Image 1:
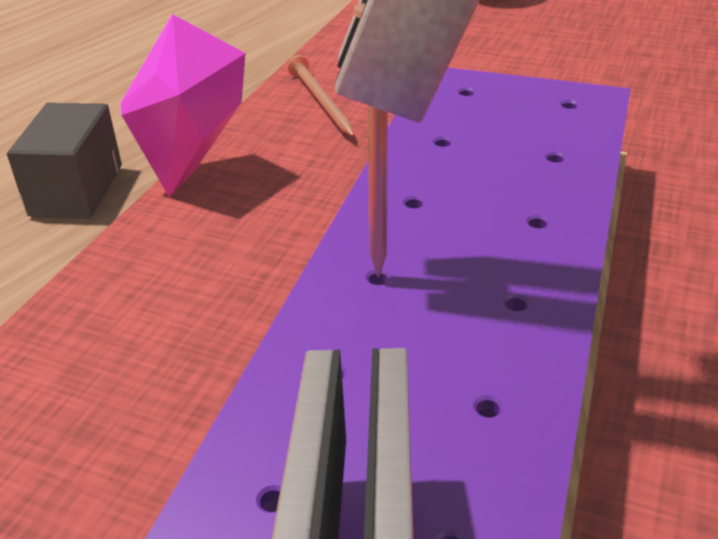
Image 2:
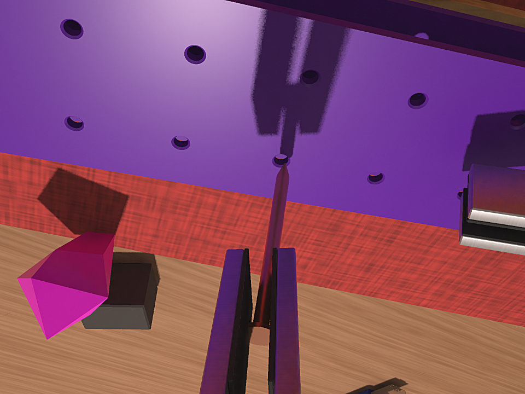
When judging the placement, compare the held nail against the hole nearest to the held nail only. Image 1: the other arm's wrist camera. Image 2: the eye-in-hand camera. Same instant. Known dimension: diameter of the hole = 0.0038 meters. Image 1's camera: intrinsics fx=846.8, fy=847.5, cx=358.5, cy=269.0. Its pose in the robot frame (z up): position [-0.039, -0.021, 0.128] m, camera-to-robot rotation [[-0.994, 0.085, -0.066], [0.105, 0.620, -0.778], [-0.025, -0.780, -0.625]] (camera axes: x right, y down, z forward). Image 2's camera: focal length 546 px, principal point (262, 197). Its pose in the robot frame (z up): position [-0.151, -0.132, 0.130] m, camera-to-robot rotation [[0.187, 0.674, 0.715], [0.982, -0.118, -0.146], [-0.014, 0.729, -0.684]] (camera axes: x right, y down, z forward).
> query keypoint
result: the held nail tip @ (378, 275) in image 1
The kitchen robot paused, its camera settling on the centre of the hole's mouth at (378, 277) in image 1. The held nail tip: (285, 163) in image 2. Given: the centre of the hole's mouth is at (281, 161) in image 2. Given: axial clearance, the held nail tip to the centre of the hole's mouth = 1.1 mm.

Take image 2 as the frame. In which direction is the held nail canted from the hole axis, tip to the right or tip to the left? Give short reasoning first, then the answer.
Tip at (285, 163)
50 mm back along its center line: (259, 333)
If it were straight, that would be at (288, 335)
The difference has a component of 28.8 px to the left
At about 4.99 px/mm, that's 28.8 / 4.99 = 5.8 mm
Its back end leans asin(5.8 / 50) = 7° that way, so its tip points to the right
Answer: Right
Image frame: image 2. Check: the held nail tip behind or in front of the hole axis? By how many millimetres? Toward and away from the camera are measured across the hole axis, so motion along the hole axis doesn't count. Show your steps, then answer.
Image 2: tip at (285, 163), hole at (281, 161)
Image 1: tip at (378, 275), hole at (378, 277)
Let g be the gap along the axis, d the offset away from image 2's camera, and s the offset to the right in image 2
s ≈ 1.0 mm
In image 2 it looks 0.7 mm out along the axis: 0.68 g + 0.73 d = 0.7
In image 1 it looks 0.0 mm across the axis (right is positive): -1.0 d - 0.03 s = 0.0
Solving: g = 1.1 mm, d = 0.0 mm
Answer: 0.0 mm
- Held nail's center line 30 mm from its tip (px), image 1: (377, 128)
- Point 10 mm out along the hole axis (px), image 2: (281, 188)
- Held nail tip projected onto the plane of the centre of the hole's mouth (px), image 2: (284, 160)
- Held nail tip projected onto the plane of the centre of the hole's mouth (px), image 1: (378, 280)
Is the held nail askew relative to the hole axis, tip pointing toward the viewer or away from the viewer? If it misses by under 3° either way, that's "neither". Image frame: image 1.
Toward
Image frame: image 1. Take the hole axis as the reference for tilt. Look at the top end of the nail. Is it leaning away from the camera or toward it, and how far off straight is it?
Away from the camera, 7 degrees
